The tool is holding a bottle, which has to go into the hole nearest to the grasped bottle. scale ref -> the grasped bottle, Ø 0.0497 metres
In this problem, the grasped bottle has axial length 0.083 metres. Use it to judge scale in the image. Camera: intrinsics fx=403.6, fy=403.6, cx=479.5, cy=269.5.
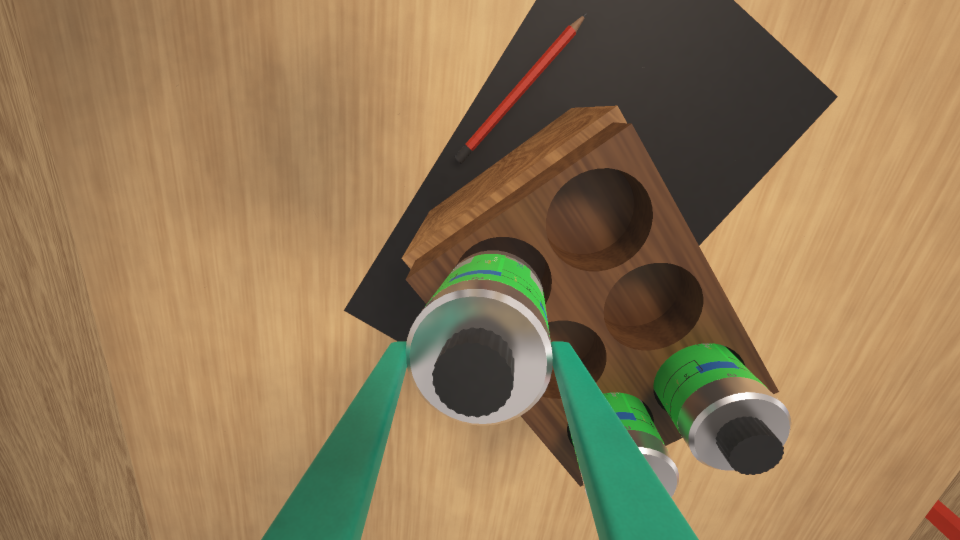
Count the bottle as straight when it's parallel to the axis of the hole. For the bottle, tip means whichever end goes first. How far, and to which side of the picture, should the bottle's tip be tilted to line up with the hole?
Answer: 5° to the left

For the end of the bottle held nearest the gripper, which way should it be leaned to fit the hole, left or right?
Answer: right

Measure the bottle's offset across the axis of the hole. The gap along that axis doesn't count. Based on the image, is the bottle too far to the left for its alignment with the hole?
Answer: Yes

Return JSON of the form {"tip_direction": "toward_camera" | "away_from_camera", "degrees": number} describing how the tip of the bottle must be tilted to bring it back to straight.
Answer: {"tip_direction": "toward_camera", "degrees": 8}

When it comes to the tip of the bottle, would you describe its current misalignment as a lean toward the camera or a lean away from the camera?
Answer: Away

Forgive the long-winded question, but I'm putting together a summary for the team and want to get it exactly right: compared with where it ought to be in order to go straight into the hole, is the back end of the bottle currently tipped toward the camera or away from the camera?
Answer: Toward
